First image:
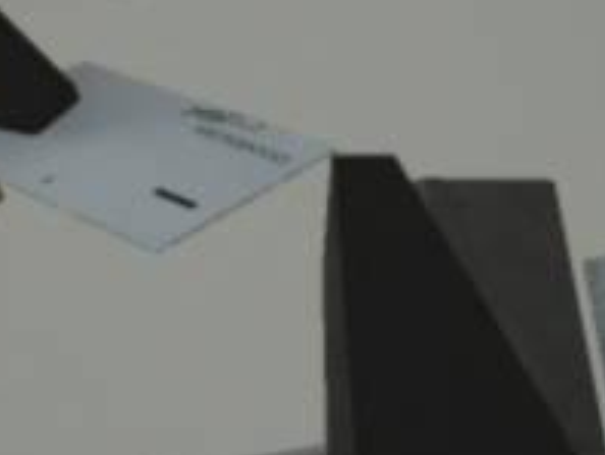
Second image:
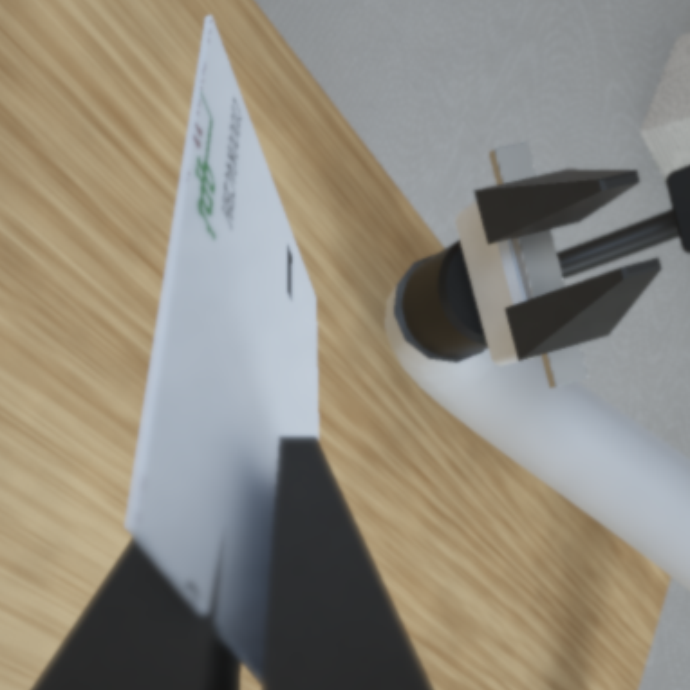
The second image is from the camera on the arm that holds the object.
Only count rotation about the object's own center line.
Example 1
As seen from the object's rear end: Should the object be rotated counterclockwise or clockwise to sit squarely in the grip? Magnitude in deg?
15.3° clockwise
